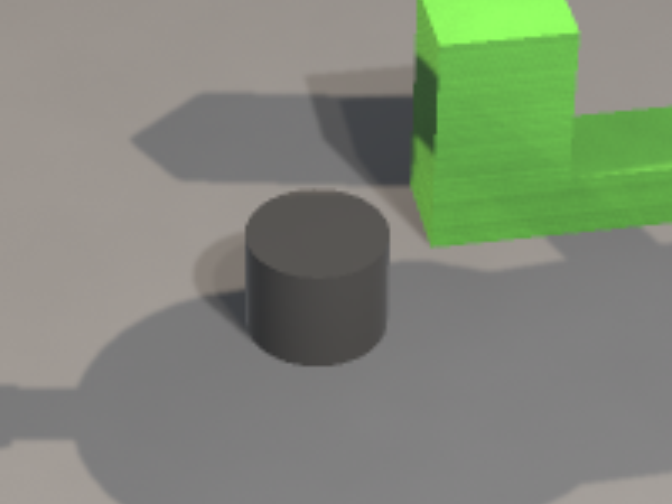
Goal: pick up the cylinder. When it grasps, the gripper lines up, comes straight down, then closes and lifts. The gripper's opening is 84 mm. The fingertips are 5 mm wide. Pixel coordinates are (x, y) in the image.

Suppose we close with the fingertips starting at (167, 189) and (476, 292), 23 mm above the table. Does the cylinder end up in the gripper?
Yes.
